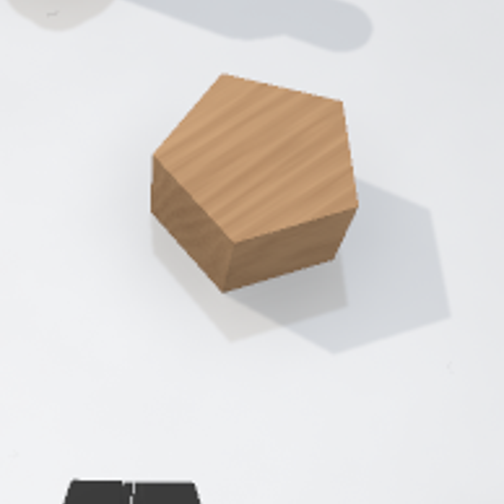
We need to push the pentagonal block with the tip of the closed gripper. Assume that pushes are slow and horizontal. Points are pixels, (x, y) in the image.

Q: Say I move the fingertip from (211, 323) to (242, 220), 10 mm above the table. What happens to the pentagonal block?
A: It slides along with almost no turn.
